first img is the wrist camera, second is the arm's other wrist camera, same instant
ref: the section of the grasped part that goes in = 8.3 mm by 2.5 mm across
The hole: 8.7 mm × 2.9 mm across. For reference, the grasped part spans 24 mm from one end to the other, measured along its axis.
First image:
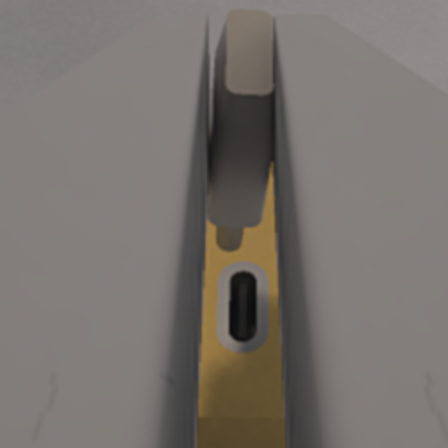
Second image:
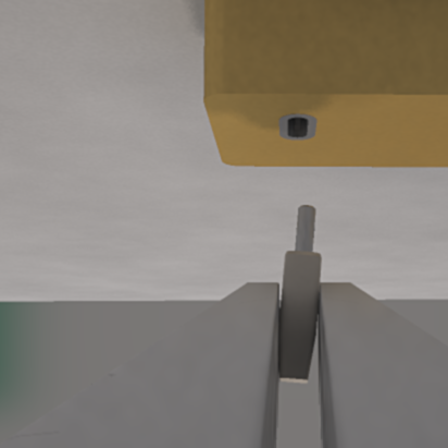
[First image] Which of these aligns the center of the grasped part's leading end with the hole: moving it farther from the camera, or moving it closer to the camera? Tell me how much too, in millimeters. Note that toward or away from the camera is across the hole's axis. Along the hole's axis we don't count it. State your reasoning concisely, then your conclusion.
The first image: tip at (229, 217), hole at (242, 305)
The second image: tip at (306, 212), hole at (297, 127)
Let g be the gap along the axis, d the offset away from the first image's camera, and s the offset to the right in the first image
s ≈ -1.3 mm
In the first image it looks 8.5 mm out along the axis: 0.55 g + 0.83 d + 0.01 s = 8.5
In the second image it looks 11.9 mm out along the axis: 0.95 g + 0.32 d = 11.9
Solving: g = 11.7 mm, d = 2.5 mm
Answer: closer, 2.5 mm

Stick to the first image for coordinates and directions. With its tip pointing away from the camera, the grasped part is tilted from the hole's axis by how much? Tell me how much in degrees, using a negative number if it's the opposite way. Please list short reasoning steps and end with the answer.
Tip at (229, 217)
20 mm back along its center line: (245, 83)
If it were straight, that would be at (227, 71)
The difference has a component of 10.5 px closer to the camera
At about 8.4 px/mm, that's 10.5 / 8.4 = 1.2 mm
Its tail end leans asin(1.2 / 20) = 3° that way, so its tip points farther from the camera
Answer: 3

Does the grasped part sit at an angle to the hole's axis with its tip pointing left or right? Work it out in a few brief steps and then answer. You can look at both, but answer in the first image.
Tip at (229, 217)
20 mm back along its center line: (245, 83)
If it were straight, that would be at (227, 71)
The difference has a component of 18.1 px right
At about 11.83 px/mm, that's 18.1 / 11.83 = 1.5 mm
Its tail end leans asin(1.5 / 20) = 4° that way, so its tip points left
Answer: left
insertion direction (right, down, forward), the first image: [0.00, 0.71, 0.71]
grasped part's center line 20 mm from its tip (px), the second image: (296, 351)
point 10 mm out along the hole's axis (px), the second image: (297, 196)
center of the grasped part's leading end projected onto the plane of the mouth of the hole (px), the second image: (306, 132)
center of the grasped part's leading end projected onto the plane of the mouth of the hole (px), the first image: (229, 287)
